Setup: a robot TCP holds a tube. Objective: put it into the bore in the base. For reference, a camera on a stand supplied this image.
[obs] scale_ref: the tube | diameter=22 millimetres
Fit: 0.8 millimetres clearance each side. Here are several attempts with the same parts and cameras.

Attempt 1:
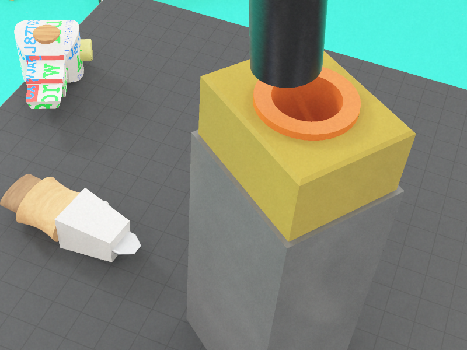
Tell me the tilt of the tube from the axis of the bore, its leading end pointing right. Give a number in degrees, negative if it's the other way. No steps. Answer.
5
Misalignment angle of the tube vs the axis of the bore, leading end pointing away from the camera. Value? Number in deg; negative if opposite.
1
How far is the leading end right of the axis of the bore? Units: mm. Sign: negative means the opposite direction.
-8
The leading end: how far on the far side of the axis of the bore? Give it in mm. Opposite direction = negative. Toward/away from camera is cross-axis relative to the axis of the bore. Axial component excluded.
-7
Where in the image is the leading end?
[286, 64]

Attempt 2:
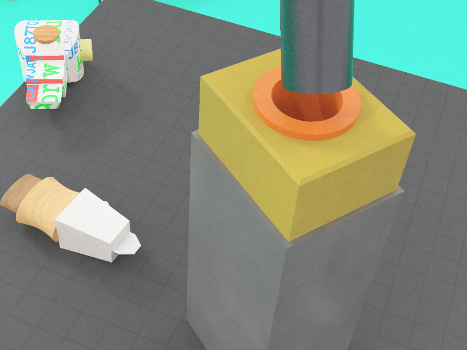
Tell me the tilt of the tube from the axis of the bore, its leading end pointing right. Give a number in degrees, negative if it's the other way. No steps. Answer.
10
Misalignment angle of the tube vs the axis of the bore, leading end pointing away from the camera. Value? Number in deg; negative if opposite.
-22
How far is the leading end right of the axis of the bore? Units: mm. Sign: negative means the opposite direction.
2
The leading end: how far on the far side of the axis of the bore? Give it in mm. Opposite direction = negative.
-5
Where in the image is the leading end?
[316, 83]

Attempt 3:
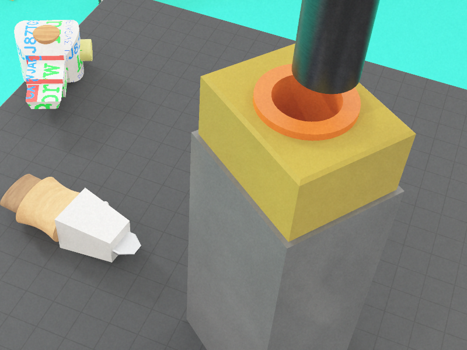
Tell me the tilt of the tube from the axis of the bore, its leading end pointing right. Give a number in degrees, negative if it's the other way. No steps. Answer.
0
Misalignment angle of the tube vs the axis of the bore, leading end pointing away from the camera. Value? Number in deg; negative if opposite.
0
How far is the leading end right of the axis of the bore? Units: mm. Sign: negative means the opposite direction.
4
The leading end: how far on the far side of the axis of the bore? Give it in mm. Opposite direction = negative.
1
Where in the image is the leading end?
[326, 71]

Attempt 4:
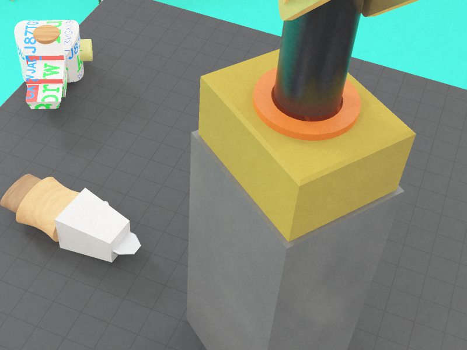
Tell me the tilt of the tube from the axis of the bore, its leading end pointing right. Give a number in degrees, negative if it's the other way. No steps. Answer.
0
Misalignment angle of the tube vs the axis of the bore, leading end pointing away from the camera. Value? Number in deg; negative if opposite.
0
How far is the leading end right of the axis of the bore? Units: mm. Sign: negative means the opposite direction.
0
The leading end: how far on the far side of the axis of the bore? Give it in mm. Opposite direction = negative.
0
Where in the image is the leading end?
[307, 94]

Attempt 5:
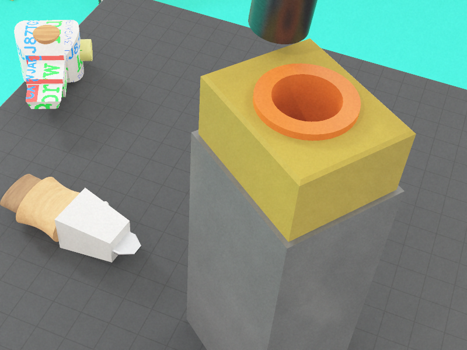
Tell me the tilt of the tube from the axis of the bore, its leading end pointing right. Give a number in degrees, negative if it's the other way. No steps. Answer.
-5
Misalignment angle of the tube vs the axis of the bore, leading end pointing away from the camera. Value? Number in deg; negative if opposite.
2
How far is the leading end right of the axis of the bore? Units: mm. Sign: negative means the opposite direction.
-13
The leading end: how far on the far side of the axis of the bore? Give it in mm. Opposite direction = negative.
32
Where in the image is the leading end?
[278, 24]

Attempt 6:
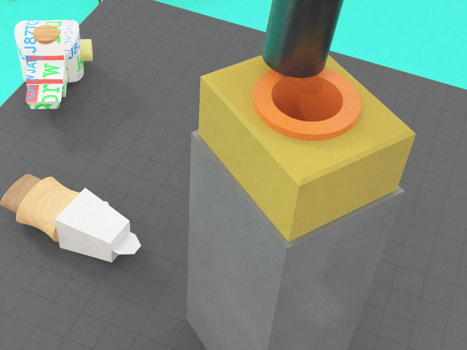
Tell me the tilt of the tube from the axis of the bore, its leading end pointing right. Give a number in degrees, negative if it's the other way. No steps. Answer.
-4
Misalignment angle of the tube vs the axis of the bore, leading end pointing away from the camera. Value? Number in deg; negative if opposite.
-2
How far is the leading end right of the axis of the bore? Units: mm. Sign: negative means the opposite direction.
-7
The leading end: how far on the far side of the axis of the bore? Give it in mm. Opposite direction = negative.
16
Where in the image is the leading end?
[293, 57]
